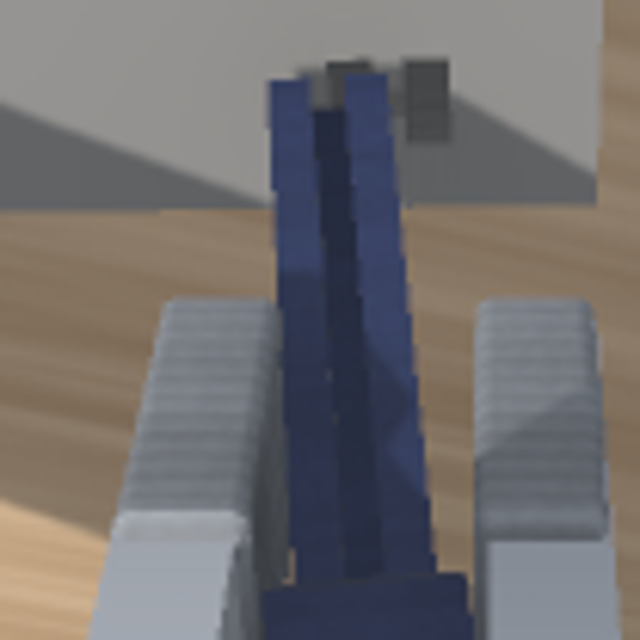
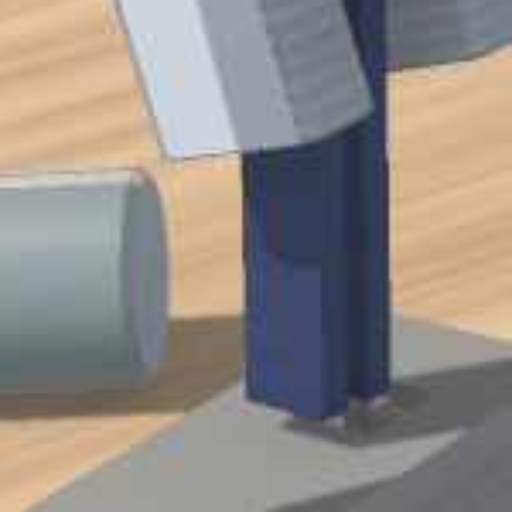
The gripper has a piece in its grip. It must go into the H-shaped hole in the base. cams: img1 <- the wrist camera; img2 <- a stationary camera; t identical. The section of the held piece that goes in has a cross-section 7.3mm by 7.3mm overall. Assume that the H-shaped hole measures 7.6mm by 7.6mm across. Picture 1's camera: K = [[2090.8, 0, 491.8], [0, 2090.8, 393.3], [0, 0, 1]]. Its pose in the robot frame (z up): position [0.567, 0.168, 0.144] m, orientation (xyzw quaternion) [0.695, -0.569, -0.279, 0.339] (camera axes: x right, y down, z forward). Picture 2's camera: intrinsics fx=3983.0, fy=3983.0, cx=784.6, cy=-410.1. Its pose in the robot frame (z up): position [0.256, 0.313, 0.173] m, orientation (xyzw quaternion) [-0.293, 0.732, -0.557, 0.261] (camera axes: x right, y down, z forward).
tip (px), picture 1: (329, 117)
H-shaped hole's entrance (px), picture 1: (390, 103)
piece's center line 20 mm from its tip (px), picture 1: (348, 363)
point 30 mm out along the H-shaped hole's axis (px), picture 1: (373, 487)
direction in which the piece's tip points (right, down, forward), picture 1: [-0.10, -0.78, 0.61]
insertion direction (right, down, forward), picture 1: [0.00, -0.79, 0.61]
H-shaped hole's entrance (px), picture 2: (362, 403)
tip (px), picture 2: (319, 397)
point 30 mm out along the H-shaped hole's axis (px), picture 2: (328, 13)
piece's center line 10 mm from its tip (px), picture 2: (316, 263)
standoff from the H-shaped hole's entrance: 2 mm
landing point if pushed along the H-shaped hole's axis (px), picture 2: (321, 422)
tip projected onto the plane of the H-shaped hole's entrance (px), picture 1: (331, 95)
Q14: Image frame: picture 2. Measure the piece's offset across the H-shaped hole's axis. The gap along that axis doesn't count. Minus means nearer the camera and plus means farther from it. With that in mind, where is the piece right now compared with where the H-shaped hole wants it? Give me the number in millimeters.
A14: -2 mm
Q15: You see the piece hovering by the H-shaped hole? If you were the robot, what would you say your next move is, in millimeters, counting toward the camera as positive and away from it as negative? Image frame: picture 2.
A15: -2 mm
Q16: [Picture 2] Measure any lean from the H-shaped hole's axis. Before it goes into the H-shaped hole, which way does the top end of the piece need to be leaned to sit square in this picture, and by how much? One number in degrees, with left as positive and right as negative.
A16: 4°
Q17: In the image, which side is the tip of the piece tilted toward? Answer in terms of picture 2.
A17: Left
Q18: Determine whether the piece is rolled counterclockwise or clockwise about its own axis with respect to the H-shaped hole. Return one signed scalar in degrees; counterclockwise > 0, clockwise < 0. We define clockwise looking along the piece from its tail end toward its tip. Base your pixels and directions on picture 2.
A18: -1
